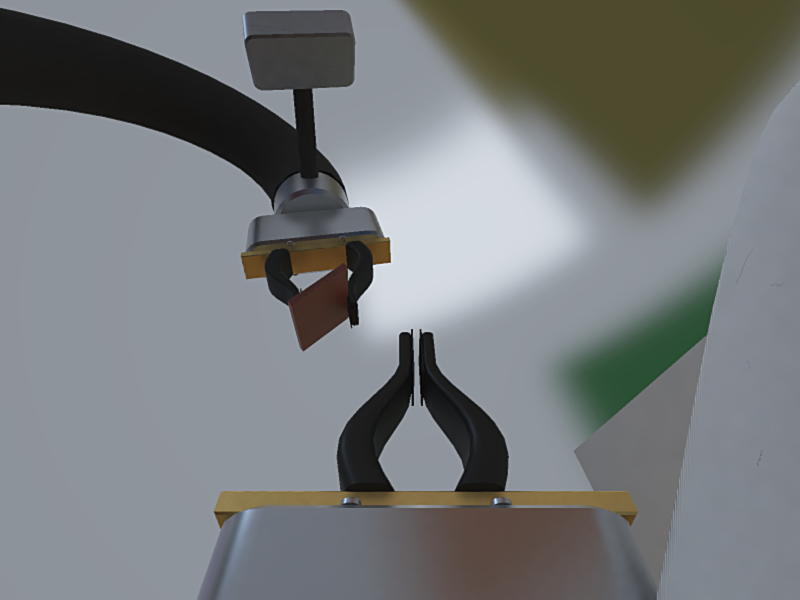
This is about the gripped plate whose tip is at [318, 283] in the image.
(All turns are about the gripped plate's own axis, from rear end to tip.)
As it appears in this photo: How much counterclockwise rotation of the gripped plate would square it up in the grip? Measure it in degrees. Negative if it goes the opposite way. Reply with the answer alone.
-32

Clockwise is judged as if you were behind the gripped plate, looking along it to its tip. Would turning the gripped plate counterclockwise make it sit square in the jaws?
Yes

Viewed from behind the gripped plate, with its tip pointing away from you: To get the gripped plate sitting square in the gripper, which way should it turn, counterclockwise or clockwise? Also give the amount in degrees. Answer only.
Counterclockwise, 32°

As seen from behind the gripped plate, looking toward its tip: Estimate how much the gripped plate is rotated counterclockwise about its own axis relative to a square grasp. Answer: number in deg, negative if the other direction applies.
-32
